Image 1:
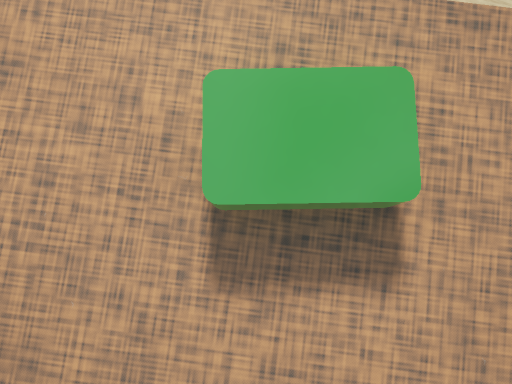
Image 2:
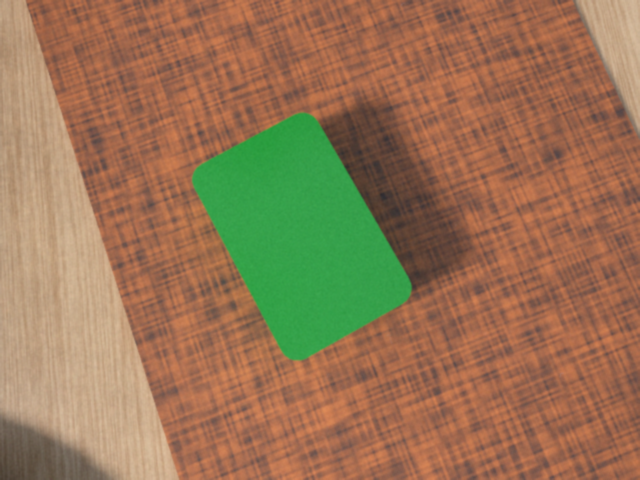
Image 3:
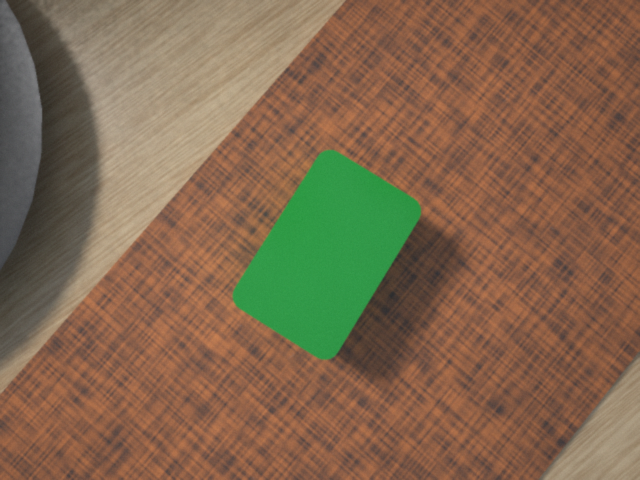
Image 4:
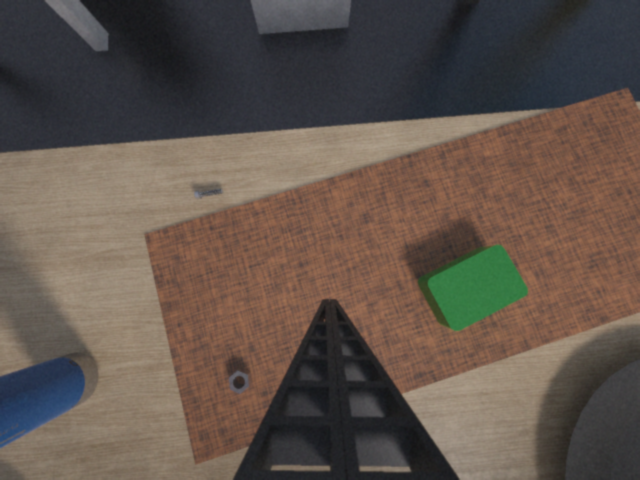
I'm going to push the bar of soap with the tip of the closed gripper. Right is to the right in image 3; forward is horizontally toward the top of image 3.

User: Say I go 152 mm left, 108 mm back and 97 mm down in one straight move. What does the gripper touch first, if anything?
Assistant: Nothing
